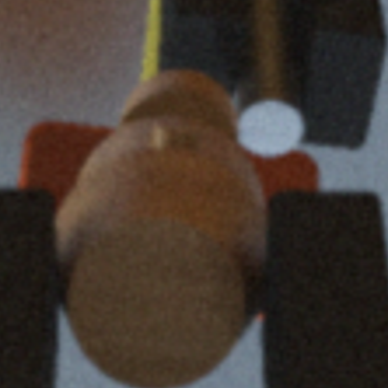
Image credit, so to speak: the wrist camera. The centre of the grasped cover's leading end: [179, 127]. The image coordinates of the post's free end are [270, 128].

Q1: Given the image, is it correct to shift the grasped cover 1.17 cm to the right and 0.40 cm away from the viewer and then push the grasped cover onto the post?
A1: Not yet. Swing the grasped cover's tail end 24° away from the viewer, pivoting on its leading end. Then make that move, and push it straight on.
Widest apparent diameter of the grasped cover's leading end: 118 px
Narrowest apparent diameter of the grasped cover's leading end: 116 px
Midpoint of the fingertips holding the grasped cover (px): [161, 265]
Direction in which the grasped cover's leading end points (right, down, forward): [0.01, -0.10, 1.00]
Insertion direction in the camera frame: [-0.01, -0.49, 0.87]
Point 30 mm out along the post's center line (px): [280, 275]
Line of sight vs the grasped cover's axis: 11°
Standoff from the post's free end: 0.49 cm
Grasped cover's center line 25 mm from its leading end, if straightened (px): [178, 251]
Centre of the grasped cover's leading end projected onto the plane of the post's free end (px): [180, 106]
